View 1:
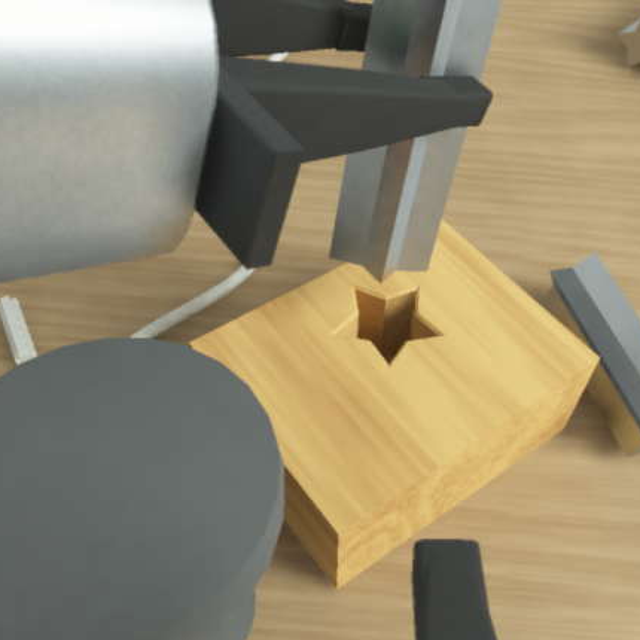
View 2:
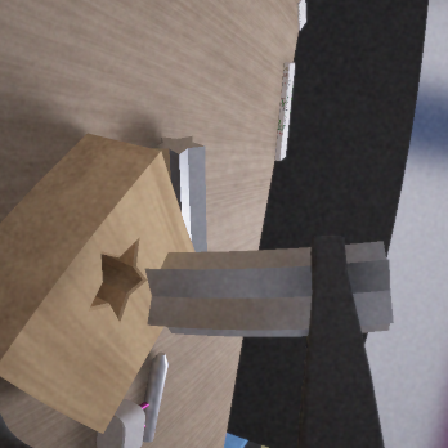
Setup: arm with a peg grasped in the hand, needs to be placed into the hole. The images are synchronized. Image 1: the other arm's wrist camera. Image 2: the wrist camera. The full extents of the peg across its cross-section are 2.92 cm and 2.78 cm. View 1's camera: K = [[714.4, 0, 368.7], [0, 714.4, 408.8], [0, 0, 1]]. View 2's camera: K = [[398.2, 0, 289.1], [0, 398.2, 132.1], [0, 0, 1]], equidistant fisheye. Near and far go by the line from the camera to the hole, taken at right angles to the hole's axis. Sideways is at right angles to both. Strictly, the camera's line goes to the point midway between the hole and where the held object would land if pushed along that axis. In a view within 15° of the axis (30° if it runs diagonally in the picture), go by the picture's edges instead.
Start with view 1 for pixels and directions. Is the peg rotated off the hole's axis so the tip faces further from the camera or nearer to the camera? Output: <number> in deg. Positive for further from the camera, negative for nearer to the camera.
-16
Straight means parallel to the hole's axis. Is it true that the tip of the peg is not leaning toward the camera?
No
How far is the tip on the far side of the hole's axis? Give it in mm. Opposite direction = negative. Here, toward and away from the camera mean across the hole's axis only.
5
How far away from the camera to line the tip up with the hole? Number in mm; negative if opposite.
-5
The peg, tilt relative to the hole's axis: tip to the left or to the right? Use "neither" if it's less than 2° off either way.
Left
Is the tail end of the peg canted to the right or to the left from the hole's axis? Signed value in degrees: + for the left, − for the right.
-7
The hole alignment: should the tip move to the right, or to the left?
Right
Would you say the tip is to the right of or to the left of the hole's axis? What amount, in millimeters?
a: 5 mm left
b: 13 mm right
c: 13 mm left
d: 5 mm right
a
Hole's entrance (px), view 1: (387, 320)
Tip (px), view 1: (377, 256)
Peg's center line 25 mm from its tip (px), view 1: (395, 175)
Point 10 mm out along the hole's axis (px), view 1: (389, 298)
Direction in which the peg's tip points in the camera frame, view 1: [-0.19, 0.75, 0.64]
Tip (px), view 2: (163, 294)
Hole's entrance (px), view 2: (120, 281)
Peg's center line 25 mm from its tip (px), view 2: (233, 295)
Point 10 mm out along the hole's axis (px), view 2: (141, 290)
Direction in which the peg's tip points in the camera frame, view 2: [-0.99, 0.10, 0.14]
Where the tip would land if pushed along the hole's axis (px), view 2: (113, 272)
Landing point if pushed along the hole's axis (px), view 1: (373, 308)
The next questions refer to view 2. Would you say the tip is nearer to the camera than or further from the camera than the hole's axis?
Nearer
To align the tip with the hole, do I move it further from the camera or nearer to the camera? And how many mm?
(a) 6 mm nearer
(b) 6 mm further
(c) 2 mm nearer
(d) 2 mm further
b
